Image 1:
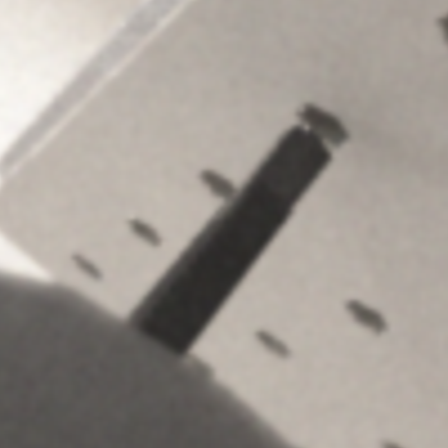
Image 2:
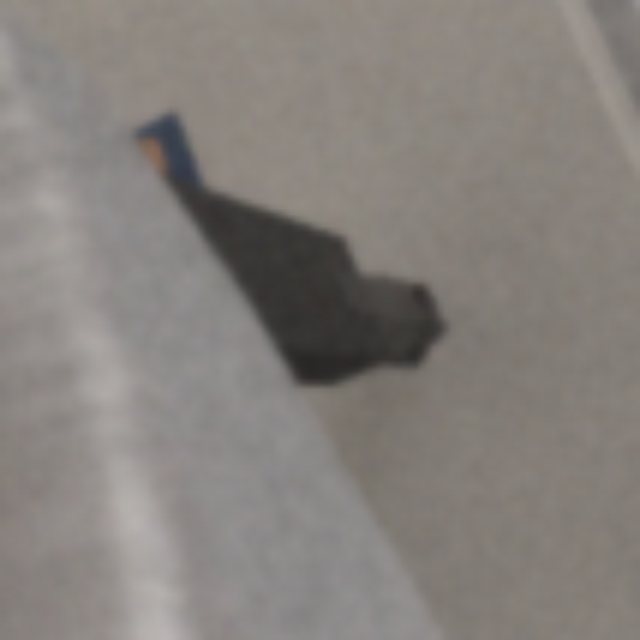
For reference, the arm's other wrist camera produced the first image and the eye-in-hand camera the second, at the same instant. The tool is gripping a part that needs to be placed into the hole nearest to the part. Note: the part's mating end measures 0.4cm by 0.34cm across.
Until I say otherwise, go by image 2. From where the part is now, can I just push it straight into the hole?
Yes. It's lined up and straight, so slide it straight in.
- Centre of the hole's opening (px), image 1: [324, 127]
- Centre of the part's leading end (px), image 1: [309, 143]
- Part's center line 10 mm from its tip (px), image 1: [217, 258]
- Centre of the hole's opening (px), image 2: [398, 322]
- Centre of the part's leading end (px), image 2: [386, 319]
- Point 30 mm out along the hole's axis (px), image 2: [49, 260]
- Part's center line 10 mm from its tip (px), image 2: [286, 300]
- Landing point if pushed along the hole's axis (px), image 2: [400, 322]
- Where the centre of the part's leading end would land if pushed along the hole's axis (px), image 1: [323, 126]
